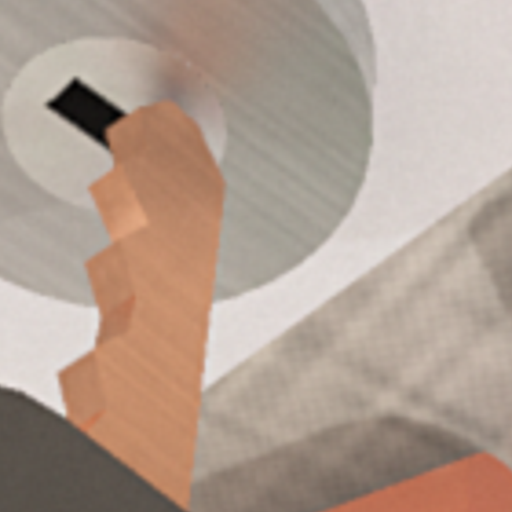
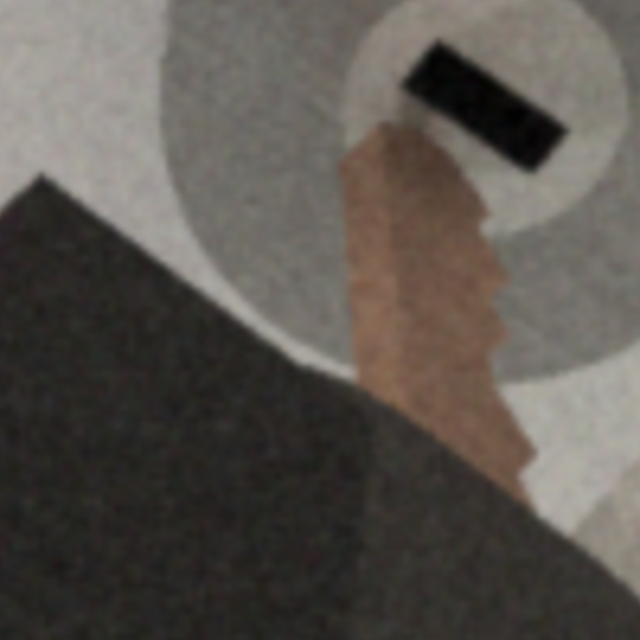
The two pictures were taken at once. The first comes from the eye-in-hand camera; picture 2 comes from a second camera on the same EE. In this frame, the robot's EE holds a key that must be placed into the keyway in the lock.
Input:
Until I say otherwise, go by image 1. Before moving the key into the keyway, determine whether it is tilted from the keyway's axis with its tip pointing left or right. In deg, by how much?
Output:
0°
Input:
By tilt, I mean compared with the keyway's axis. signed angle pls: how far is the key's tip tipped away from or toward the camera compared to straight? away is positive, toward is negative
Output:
+2°
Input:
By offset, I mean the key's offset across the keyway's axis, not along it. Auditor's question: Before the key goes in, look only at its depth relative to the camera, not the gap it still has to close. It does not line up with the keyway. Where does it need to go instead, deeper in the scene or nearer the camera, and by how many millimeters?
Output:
Deeper in the scene, 2 mm
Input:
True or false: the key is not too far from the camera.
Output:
True
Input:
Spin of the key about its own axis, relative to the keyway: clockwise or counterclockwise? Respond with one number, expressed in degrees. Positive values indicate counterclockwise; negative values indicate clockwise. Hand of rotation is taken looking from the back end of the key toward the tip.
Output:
-5
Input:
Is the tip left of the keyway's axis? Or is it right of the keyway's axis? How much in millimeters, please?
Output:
3 mm right
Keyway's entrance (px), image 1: [113, 128]
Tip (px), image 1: [168, 123]
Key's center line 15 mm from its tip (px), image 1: [140, 291]
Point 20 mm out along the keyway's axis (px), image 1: [65, 363]
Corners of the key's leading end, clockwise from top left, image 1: [138, 122], [170, 99], [197, 123], [166, 146]
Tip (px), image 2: [416, 160]
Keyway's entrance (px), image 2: [485, 107]
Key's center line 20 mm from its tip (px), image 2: [448, 386]
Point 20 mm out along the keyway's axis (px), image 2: [531, 309]
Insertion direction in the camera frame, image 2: [-0.11, -0.37, 0.92]
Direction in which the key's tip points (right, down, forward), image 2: [-0.10, -0.40, 0.91]
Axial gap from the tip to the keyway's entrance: 1 mm
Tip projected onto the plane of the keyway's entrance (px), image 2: [414, 147]
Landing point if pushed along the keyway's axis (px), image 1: [170, 108]
